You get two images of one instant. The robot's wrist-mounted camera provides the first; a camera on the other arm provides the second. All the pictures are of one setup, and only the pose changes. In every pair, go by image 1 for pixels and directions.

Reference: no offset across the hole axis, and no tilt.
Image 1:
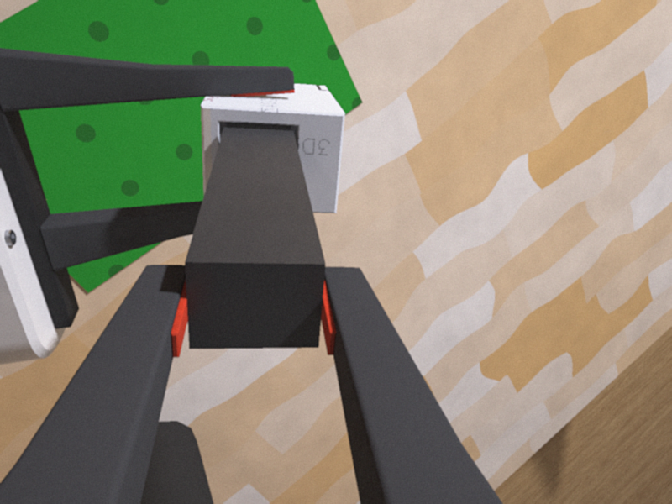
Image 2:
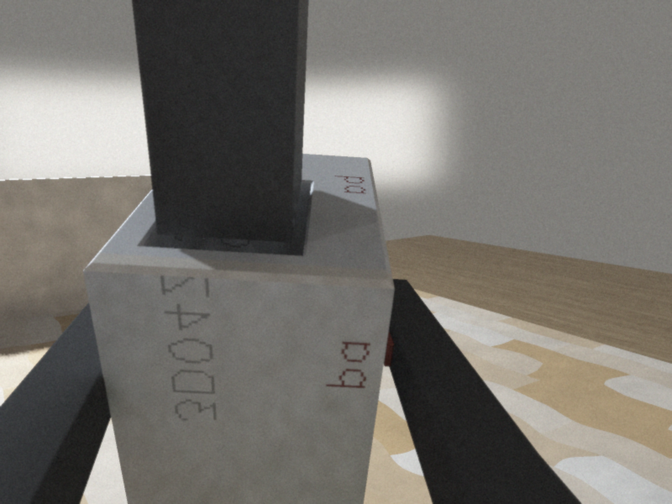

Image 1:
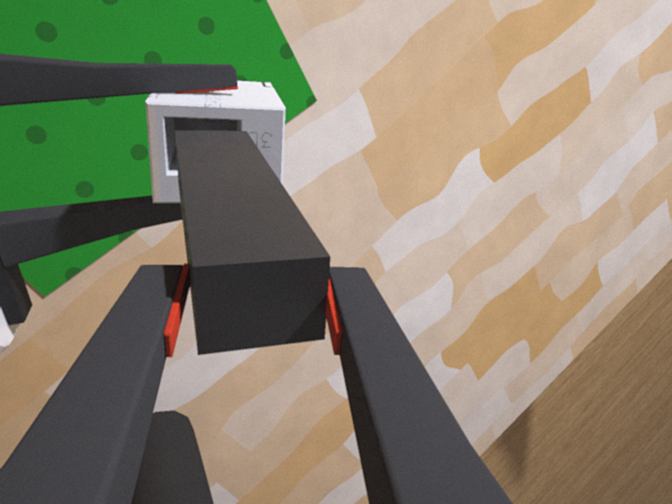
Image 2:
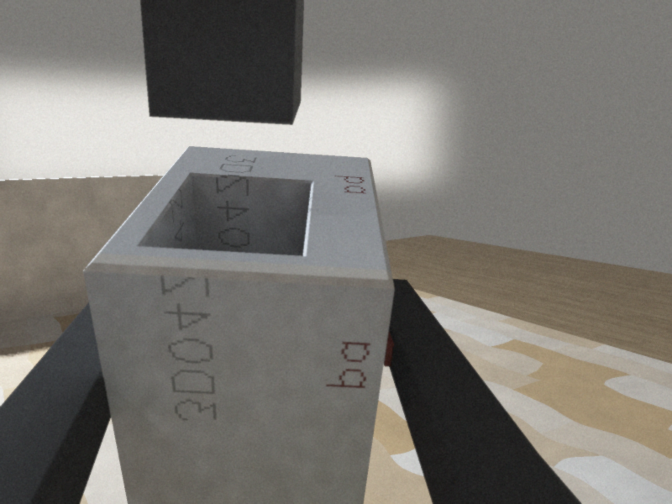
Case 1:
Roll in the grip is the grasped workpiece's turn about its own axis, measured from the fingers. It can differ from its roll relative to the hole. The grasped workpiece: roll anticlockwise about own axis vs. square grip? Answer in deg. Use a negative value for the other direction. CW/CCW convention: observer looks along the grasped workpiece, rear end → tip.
1
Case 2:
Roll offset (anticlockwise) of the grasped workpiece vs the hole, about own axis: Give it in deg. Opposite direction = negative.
1
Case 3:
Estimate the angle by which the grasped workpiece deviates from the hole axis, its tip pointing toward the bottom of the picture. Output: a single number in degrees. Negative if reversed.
0
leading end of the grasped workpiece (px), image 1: [212, 156]
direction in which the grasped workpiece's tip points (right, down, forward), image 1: [-0.30, -0.42, 0.86]

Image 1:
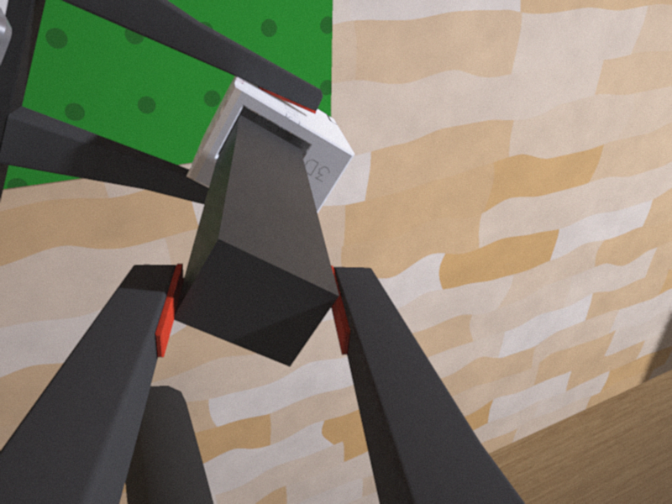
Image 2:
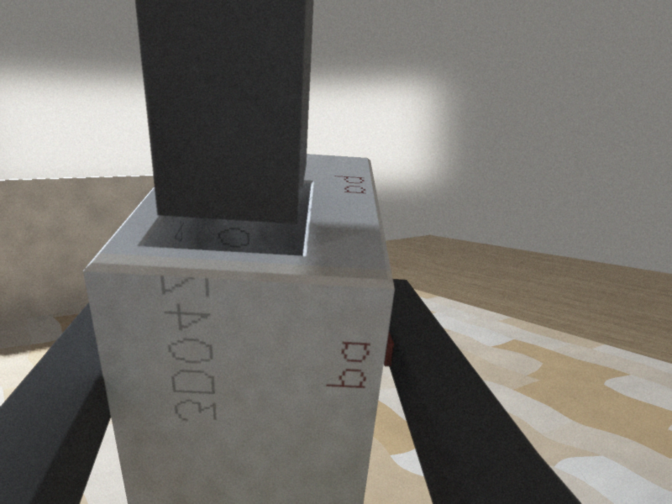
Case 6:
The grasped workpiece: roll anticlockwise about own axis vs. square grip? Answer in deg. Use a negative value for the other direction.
-27
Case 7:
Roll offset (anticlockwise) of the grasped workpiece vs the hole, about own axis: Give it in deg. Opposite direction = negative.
0
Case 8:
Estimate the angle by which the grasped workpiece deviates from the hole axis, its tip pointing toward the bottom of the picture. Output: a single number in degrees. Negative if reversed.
0
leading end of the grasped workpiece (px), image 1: [259, 154]
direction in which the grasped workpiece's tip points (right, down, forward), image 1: [-0.13, -0.44, 0.89]

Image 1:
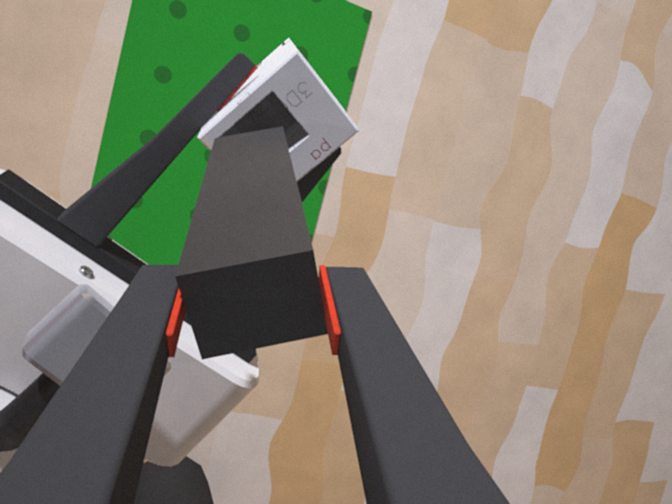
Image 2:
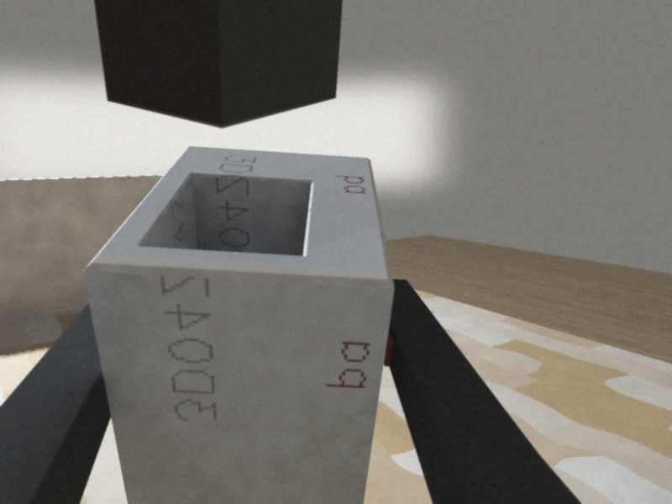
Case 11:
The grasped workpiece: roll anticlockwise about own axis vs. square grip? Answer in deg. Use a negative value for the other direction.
13
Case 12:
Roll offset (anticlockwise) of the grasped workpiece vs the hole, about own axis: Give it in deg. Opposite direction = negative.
-30
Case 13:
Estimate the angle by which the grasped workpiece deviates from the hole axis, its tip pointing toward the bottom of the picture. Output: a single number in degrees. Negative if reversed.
1
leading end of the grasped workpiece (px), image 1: [254, 157]
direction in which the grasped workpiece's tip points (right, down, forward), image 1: [-0.14, -0.43, 0.89]

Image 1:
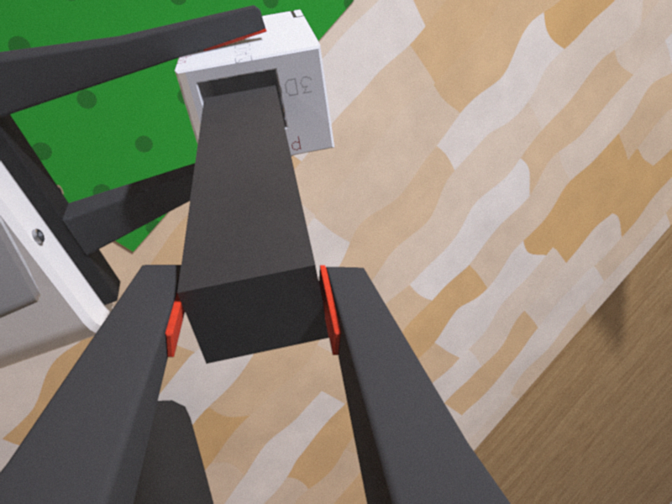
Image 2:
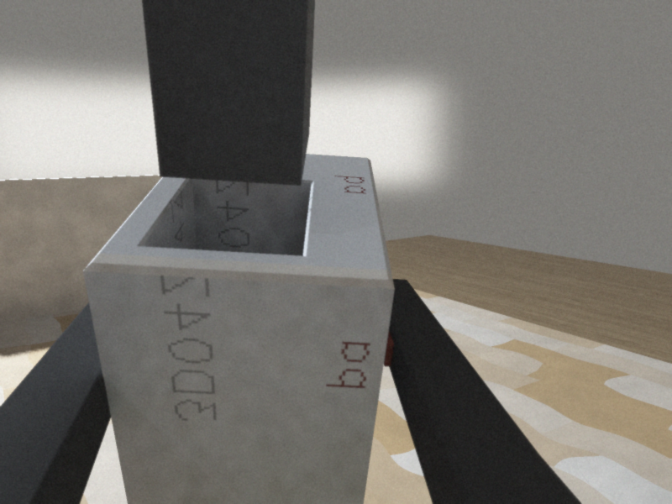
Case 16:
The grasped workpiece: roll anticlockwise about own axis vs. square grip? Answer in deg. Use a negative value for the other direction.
13
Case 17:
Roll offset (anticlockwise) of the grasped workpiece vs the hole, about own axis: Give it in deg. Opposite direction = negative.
0
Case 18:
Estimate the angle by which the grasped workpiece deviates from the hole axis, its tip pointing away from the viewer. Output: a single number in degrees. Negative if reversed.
0
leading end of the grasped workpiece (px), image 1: [246, 117]
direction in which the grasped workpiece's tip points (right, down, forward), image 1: [-0.16, -0.56, 0.81]
